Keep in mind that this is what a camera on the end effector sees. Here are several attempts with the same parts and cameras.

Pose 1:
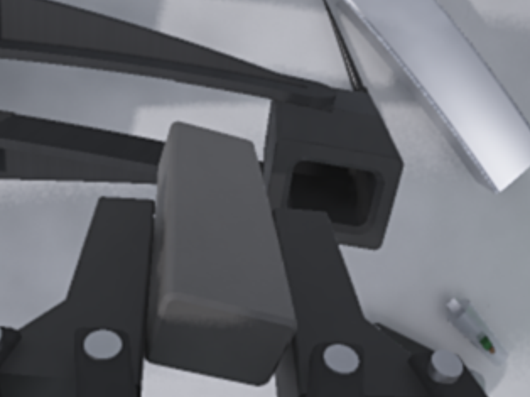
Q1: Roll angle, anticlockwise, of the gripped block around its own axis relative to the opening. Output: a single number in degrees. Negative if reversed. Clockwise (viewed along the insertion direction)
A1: -10
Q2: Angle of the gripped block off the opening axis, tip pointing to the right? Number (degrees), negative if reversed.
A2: -7
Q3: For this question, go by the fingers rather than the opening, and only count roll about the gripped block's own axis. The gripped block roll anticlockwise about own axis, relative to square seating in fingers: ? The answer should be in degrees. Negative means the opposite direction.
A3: -12
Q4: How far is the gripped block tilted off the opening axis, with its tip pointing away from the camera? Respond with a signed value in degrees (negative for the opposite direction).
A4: -2
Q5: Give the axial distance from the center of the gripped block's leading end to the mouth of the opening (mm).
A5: 11 mm

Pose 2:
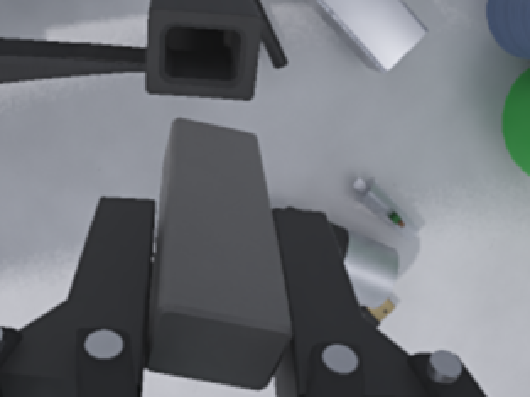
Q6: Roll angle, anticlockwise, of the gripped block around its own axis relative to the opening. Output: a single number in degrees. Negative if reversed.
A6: -8
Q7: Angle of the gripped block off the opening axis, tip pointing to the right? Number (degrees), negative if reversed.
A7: +1
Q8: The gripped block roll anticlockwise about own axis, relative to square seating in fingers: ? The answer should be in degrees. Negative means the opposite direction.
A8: -8
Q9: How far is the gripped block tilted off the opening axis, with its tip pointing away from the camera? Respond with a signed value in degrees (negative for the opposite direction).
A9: 0
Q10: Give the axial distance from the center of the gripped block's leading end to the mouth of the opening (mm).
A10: 46 mm

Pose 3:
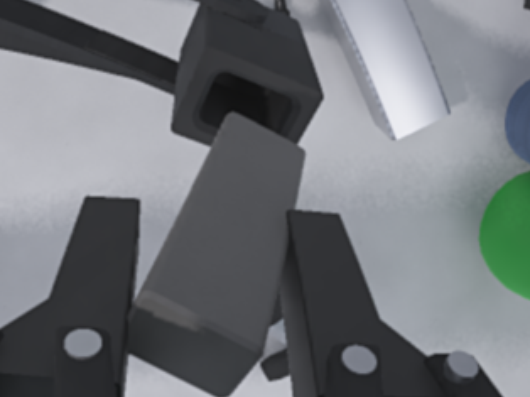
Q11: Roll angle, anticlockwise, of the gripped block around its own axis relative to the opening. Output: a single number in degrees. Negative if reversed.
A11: -1
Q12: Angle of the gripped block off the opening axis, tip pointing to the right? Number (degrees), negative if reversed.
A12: +11
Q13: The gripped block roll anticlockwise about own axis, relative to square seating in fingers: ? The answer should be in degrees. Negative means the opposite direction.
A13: -19
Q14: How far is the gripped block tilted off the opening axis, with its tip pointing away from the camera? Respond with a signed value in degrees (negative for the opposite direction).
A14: +6
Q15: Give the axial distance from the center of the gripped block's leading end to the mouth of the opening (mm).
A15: 20 mm

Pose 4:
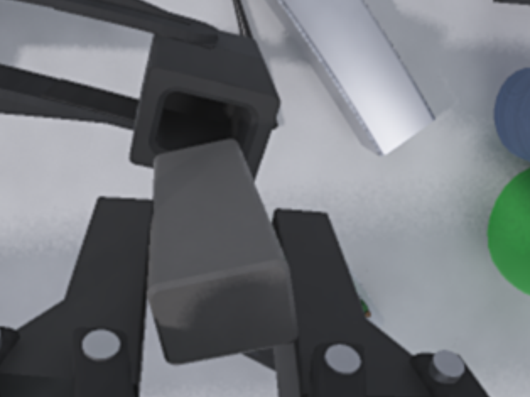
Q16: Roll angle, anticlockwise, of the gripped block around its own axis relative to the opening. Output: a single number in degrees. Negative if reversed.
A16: +27
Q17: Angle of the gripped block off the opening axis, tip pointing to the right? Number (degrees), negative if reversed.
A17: -2
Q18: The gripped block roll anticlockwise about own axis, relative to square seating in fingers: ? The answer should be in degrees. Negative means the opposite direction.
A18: +17
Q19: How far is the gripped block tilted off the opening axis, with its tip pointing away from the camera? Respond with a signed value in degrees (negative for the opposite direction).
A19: +9
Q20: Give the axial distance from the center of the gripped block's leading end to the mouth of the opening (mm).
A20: 13 mm

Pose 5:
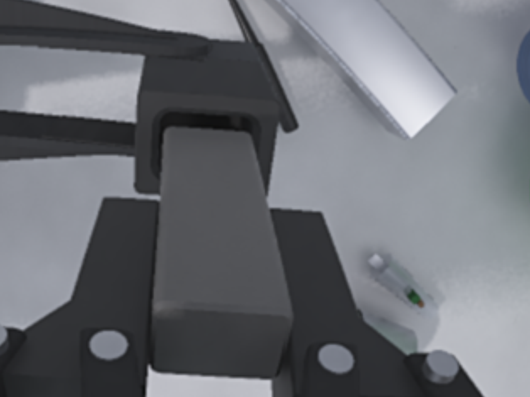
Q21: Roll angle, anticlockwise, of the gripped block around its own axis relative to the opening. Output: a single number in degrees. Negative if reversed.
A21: 0
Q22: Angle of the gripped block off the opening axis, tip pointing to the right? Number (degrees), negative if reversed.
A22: 0
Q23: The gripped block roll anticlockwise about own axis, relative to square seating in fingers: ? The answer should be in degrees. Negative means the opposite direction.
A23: 0
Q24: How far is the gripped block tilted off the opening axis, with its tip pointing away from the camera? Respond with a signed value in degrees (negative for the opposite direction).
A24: 0
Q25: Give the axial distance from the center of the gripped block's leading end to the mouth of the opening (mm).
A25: 4 mm
